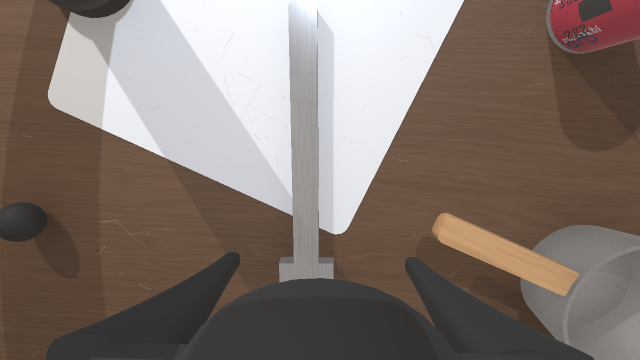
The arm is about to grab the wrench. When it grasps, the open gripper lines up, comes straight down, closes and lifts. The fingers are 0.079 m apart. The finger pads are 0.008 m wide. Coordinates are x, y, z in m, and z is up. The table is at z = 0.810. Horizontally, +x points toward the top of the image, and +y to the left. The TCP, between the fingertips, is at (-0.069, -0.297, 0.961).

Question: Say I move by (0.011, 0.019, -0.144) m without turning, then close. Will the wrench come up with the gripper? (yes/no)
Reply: yes
